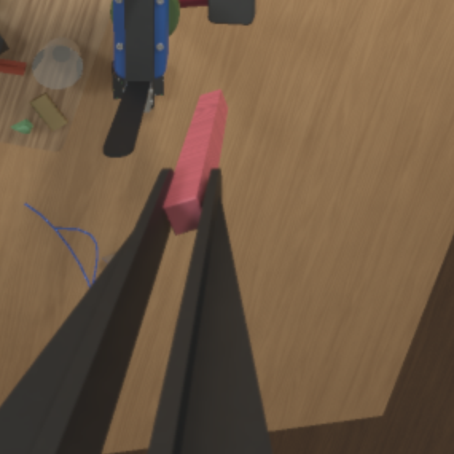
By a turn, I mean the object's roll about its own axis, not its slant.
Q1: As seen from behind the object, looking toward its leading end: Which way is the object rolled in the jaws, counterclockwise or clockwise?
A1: counterclockwise
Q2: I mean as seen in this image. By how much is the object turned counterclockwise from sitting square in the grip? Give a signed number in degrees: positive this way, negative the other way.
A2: 18
